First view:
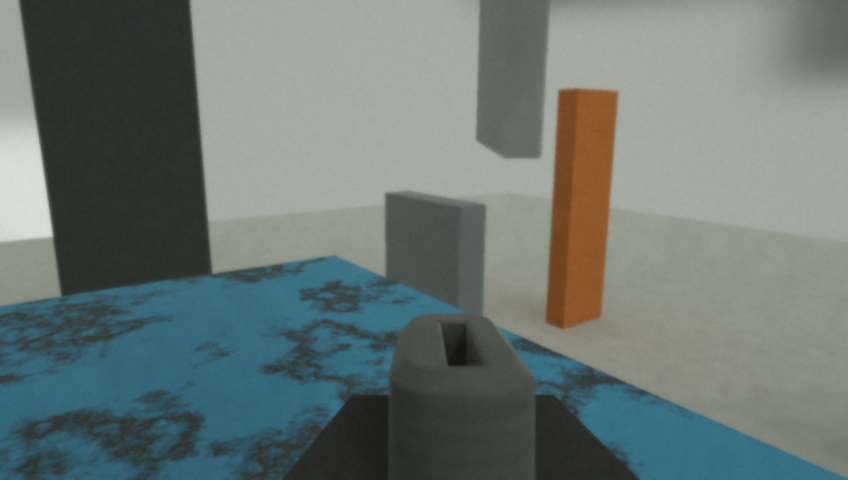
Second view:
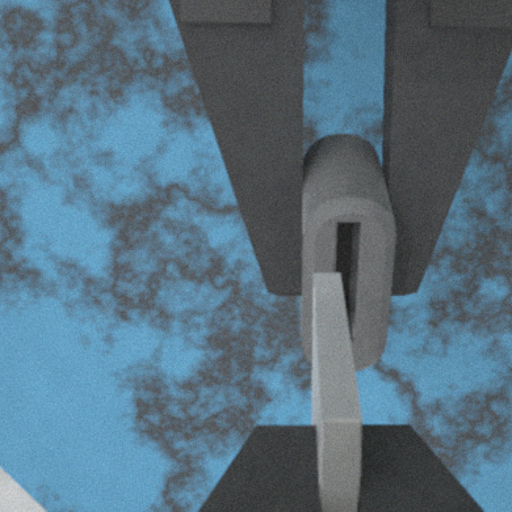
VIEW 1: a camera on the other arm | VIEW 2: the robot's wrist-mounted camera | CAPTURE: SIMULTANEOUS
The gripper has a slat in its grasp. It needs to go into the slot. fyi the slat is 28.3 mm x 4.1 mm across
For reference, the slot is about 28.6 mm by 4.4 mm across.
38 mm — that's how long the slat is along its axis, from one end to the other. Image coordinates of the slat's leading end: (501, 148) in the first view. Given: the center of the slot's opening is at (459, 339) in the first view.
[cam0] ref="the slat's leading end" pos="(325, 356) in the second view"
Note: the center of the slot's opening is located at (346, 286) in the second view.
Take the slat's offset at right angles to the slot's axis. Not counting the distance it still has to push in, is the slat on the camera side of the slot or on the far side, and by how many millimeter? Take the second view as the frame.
On the camera side, 6.2 mm.

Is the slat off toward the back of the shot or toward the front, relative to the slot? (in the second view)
Toward the front

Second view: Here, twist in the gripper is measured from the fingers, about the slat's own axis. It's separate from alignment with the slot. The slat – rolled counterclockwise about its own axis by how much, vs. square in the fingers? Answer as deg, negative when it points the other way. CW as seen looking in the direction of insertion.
0

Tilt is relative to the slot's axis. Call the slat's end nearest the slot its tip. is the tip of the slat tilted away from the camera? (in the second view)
yes

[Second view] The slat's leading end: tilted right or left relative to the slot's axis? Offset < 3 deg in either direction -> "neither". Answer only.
neither

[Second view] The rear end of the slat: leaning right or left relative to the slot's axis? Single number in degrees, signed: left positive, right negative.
-1

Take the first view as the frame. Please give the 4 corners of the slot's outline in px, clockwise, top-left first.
(440, 321), (466, 321), (486, 365), (448, 365)

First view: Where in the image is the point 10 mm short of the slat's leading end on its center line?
(505, 67)

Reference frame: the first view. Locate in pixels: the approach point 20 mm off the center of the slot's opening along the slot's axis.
(459, 197)

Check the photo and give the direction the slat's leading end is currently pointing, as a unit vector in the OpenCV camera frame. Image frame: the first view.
[0.00, 0.97, 0.24]

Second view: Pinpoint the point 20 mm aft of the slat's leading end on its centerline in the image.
(330, 434)

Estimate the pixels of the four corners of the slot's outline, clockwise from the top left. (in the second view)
(337, 223), (361, 223), (353, 342), (332, 342)

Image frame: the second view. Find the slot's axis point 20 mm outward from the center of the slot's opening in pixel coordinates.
(353, 357)

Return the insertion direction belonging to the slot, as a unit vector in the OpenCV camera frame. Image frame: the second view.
[-0.03, -0.48, 0.88]

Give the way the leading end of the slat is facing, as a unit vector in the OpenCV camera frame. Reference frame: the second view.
[-0.03, -0.28, 0.96]

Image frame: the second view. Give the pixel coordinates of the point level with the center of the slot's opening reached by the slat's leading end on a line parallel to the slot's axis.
(320, 261)

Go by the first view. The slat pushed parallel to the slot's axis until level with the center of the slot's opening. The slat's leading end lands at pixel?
(501, 348)
